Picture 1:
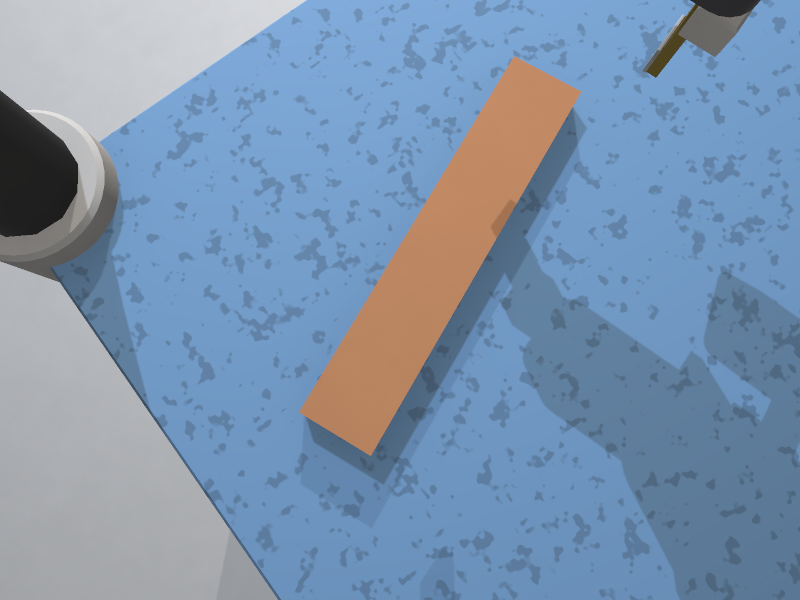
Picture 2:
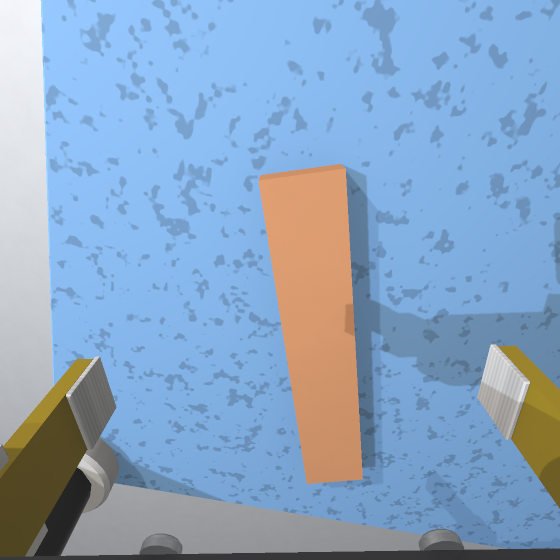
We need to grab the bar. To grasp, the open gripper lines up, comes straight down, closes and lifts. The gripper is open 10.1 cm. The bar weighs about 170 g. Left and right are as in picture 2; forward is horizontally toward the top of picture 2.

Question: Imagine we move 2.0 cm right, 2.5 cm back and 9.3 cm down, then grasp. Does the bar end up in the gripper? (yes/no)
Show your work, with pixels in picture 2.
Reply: Open fingertips: [232, 299] and [420, 293]
Their height above the table: 3.2 cm
Way in: clear.
Between the pads: nothing. They close 1.4 cm short of it.
Answer: no

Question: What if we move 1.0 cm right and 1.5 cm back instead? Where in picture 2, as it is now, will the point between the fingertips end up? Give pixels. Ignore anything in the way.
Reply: [326, 418]

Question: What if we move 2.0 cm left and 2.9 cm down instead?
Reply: [234, 318]
